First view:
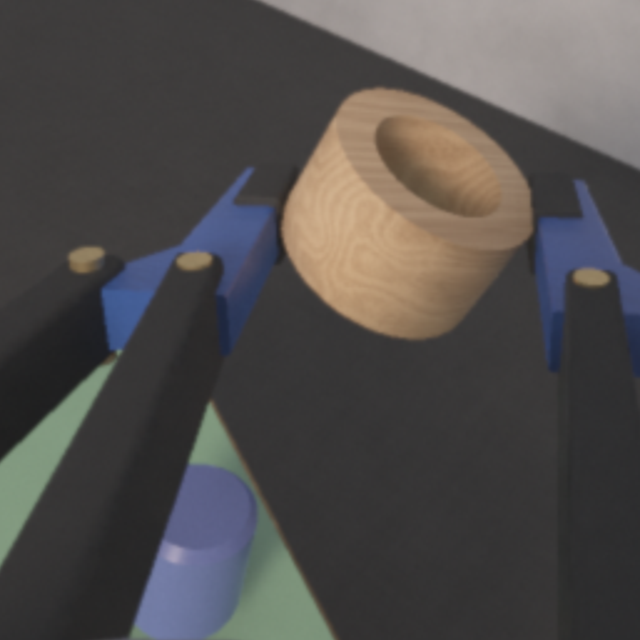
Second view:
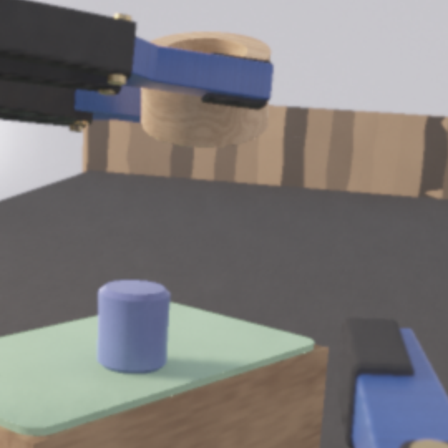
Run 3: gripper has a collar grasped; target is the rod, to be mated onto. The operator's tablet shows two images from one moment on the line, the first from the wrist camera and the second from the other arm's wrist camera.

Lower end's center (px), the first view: (378, 253)
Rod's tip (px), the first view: (198, 504)
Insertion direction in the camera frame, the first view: [-0.23, 0.86, 0.46]
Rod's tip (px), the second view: (135, 287)
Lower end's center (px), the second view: (205, 123)
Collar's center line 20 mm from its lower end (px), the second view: (205, 57)
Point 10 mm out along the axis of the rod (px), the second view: (136, 256)
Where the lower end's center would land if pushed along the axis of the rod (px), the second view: (194, 303)
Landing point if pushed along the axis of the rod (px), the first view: (320, 470)

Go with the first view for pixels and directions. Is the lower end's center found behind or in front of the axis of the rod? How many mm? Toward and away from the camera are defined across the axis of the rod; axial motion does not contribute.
Behind, 13.8 mm

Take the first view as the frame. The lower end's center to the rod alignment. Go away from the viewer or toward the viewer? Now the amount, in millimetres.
Toward, 13.8 mm

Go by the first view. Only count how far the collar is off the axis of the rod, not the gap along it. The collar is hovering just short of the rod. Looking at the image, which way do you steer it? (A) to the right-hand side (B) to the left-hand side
B

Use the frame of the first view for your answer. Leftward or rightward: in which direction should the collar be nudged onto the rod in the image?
Leftward

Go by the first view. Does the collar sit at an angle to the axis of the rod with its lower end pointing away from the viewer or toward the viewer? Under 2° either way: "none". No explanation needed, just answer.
Away

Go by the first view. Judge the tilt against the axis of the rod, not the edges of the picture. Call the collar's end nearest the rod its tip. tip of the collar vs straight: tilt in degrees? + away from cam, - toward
+8°

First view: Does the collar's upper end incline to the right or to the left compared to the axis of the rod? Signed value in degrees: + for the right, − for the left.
15

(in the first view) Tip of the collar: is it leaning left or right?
Left.

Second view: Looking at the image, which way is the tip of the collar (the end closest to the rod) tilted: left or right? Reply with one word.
right

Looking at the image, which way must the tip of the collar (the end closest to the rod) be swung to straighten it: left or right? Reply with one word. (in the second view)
left

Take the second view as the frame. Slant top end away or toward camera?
away
